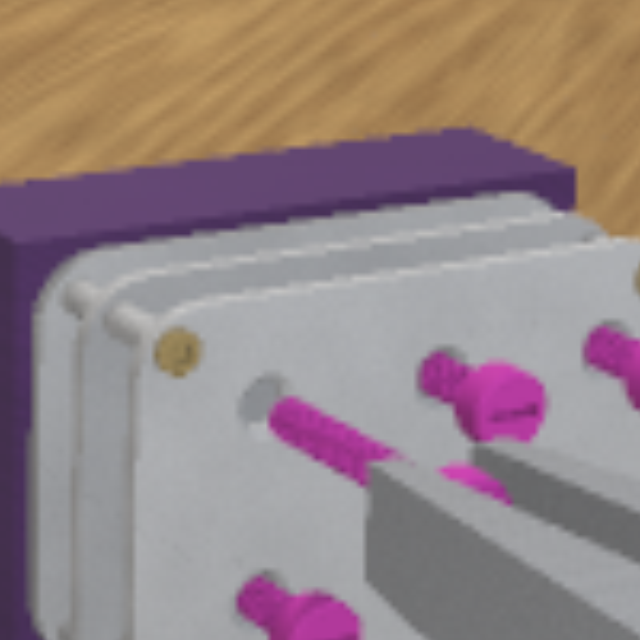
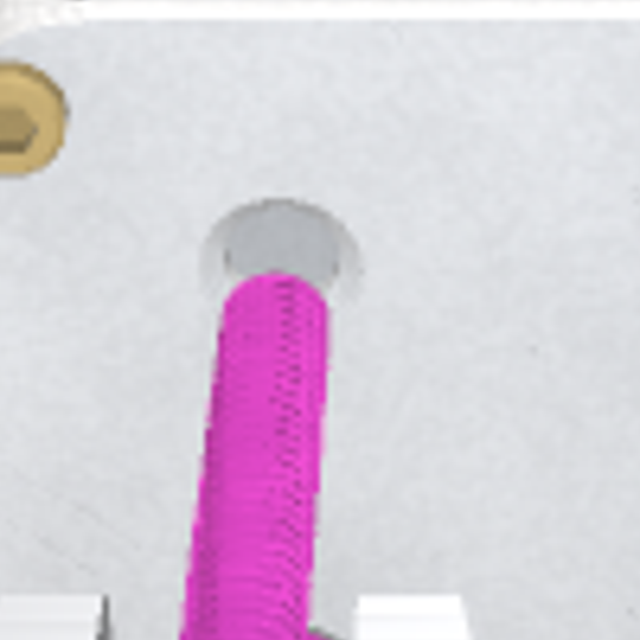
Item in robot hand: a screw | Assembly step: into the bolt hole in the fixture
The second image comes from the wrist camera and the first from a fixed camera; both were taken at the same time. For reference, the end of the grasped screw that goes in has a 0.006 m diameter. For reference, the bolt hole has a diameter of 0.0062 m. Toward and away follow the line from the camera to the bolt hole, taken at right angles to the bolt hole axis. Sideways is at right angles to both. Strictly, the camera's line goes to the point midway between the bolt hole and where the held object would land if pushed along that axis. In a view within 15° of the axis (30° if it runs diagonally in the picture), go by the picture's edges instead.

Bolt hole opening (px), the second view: (280, 270)
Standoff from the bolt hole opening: 4.9 mm
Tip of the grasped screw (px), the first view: (286, 417)
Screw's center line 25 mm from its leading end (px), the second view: (248, 588)
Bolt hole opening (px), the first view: (267, 406)
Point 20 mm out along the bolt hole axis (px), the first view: (349, 451)
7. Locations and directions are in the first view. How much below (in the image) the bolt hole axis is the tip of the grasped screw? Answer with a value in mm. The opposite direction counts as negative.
0.1
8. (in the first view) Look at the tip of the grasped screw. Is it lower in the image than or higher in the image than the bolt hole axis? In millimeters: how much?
Lower, 0.1 mm
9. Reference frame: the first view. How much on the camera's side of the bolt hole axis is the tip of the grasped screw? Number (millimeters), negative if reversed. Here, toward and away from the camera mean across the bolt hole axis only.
0.0
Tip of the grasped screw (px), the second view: (276, 318)
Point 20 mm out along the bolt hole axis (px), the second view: (260, 473)
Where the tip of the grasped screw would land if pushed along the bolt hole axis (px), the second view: (280, 271)
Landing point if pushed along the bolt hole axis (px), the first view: (267, 407)
